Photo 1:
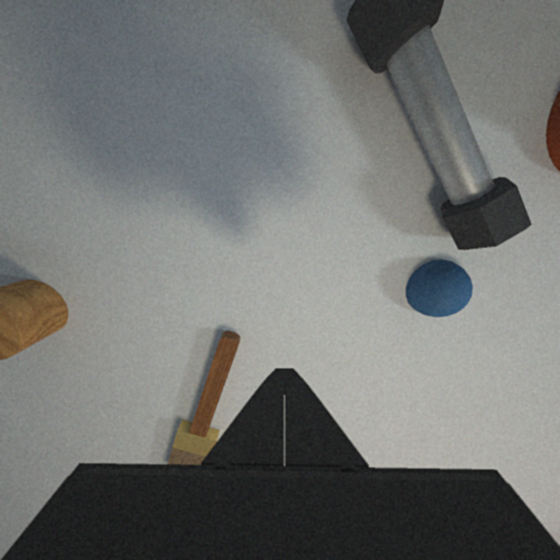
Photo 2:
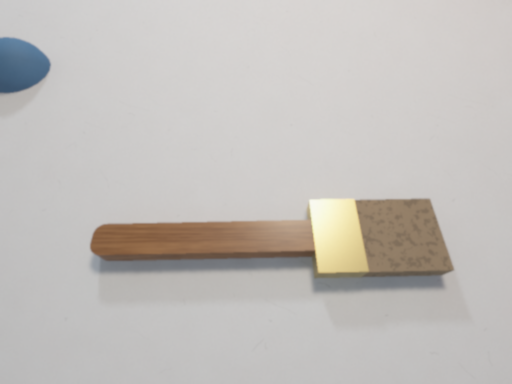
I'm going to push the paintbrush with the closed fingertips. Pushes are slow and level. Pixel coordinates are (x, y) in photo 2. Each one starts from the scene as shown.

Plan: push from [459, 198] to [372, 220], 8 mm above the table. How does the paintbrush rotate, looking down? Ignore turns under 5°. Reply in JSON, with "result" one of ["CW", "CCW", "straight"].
{"result": "straight"}

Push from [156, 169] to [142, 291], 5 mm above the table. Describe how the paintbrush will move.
It slides, and turns counterclockwise by about 20° (seen from above).

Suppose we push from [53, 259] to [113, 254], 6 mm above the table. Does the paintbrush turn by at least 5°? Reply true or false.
false
